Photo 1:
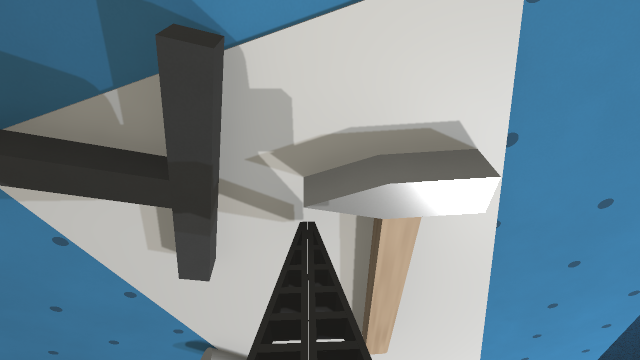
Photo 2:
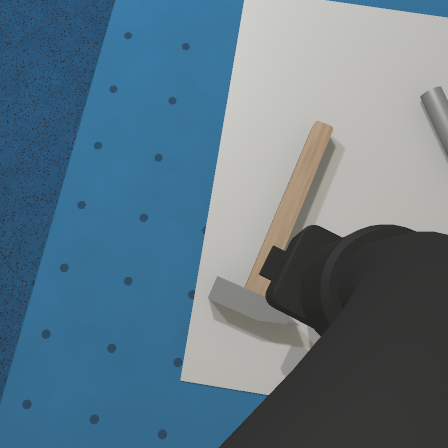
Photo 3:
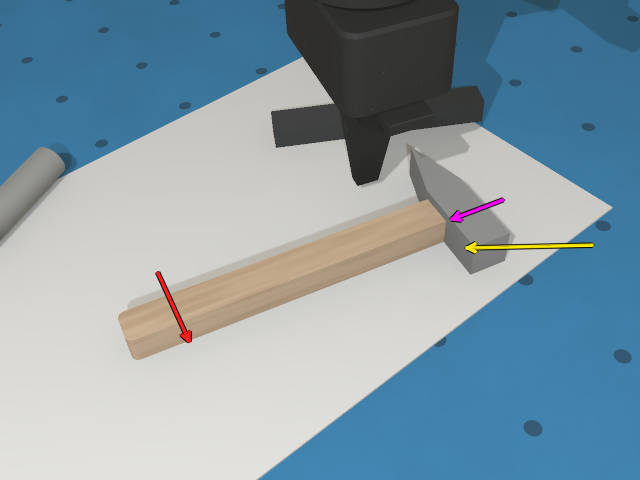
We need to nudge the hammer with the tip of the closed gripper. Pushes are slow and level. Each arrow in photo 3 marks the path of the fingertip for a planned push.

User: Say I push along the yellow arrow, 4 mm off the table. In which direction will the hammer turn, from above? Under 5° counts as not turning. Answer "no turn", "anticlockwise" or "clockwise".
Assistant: clockwise
